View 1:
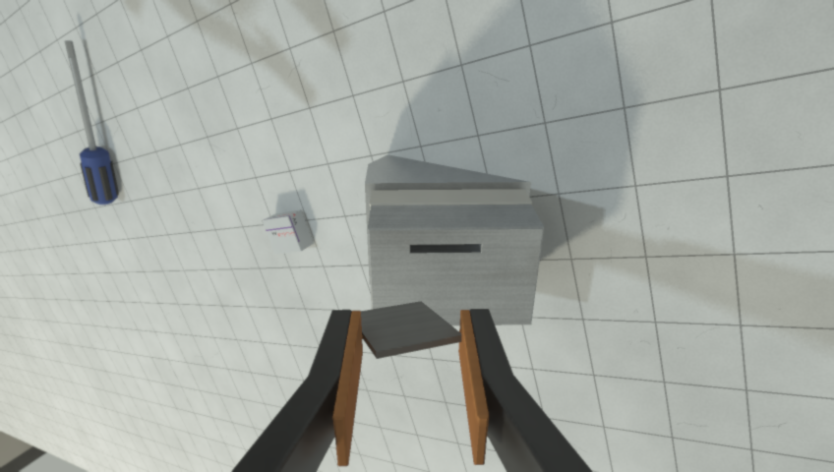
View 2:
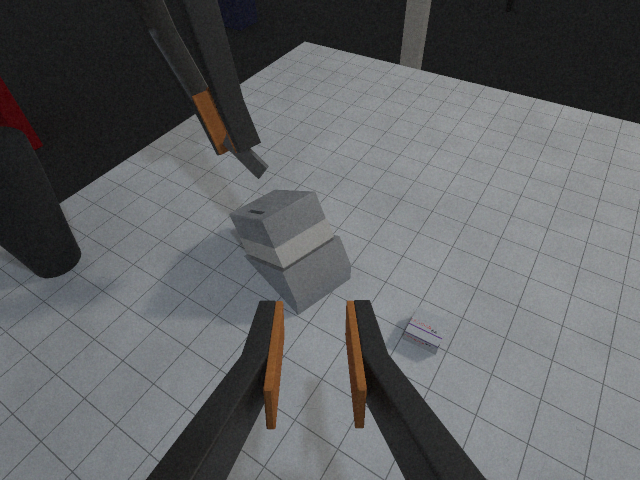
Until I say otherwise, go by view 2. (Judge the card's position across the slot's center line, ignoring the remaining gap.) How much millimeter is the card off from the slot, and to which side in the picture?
15.1 mm to the right

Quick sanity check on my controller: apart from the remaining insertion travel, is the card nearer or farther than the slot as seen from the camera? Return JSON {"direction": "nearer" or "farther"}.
{"direction": "nearer"}

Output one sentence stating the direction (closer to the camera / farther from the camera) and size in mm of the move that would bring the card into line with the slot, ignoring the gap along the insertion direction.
Move it 16.5 mm farther from the camera.

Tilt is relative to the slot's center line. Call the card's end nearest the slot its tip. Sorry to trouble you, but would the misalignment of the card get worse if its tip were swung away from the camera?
No

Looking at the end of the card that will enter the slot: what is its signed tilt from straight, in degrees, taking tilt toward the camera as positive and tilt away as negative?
13°

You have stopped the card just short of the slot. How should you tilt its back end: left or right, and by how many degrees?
Right, 22°

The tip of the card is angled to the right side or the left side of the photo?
It is angled to the right side.
